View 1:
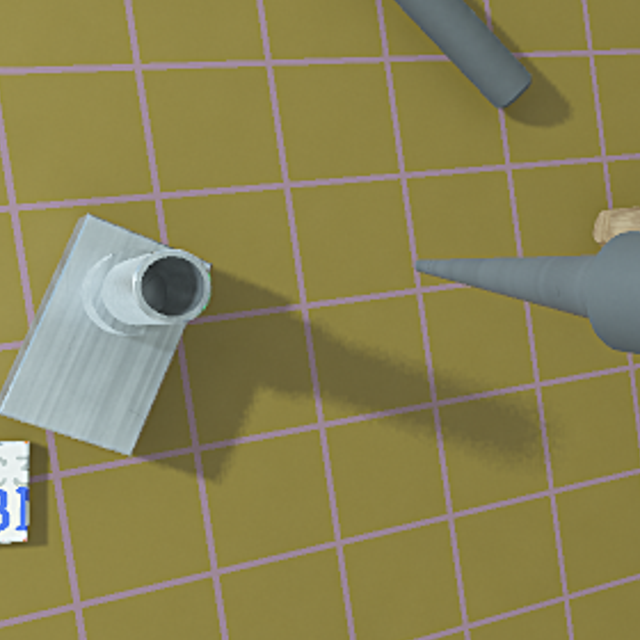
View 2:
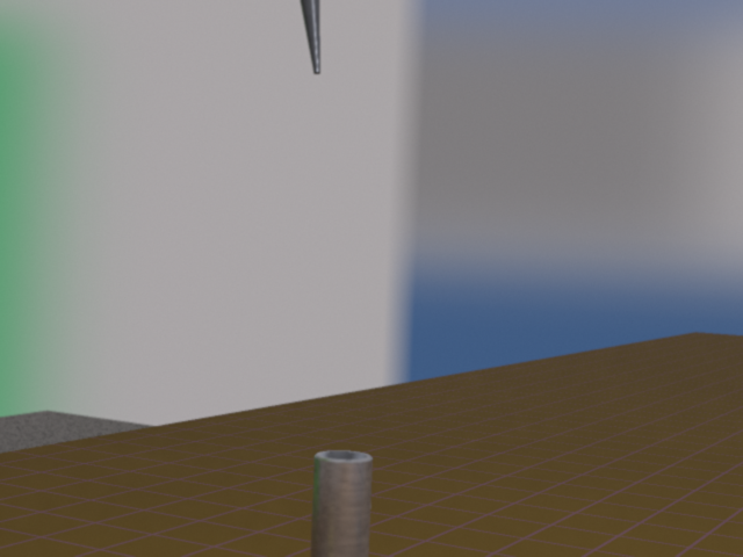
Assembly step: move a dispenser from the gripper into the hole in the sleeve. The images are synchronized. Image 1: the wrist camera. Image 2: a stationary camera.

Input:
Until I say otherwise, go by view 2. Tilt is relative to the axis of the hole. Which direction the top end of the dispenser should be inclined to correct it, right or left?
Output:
It should be inclined to the right.
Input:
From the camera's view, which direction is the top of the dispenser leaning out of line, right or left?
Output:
Left
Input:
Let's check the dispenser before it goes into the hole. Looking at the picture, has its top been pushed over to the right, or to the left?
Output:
Left
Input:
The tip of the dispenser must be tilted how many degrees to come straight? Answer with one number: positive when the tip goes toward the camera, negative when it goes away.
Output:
-15°
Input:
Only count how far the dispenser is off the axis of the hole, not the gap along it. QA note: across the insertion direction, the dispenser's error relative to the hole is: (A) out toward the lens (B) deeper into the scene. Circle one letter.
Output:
B
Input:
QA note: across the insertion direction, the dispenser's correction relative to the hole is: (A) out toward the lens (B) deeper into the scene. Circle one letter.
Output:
A
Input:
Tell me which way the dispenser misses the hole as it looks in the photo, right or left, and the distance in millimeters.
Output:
Left, 9.5 millimeters
